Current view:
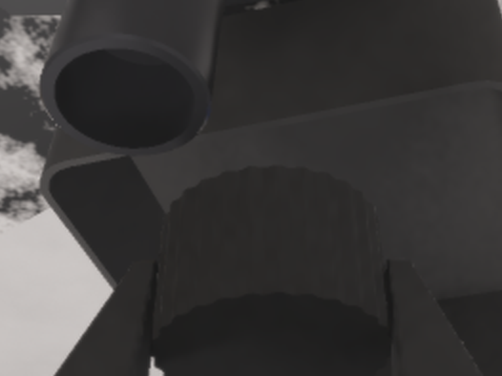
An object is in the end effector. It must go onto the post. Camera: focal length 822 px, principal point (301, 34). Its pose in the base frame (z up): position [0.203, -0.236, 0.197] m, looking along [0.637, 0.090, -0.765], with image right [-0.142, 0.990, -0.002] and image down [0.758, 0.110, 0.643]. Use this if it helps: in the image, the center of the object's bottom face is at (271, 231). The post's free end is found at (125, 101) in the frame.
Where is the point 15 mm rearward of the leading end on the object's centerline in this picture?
(272, 334)
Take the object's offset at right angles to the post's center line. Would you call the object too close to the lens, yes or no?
No
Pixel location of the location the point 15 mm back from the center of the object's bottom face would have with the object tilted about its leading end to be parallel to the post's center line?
(267, 330)
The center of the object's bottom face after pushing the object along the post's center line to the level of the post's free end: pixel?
(272, 185)
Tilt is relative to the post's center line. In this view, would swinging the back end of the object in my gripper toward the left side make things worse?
No
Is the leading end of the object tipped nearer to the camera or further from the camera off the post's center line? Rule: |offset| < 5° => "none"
none
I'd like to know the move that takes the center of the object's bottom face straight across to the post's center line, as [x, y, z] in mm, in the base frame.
[-14.3, -21.5, 0.0]
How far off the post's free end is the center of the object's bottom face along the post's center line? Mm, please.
8.2 mm
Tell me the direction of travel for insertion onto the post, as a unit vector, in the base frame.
[0.00, 0.00, -1.00]
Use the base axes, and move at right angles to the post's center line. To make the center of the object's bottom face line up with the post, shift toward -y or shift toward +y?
-y
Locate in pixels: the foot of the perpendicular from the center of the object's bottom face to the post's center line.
(114, 147)
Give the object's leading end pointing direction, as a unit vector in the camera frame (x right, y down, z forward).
[-0.04, -0.69, 0.72]
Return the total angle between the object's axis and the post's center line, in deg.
4.1°
